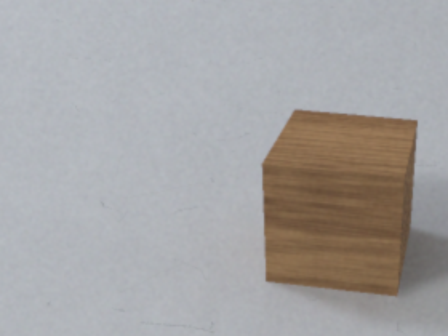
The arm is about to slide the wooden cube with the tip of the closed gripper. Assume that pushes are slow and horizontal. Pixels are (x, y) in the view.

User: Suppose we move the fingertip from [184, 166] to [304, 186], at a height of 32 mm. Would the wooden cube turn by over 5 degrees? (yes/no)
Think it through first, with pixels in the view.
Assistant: In the view, it goes mostly right.
The center of mass is at [343, 198]. Projected to the push's height, it's at [343, 192].
The push's line passes through the center of mass.
Pushing right, through the center of mass, slides it with almost no turn.
Answer: no
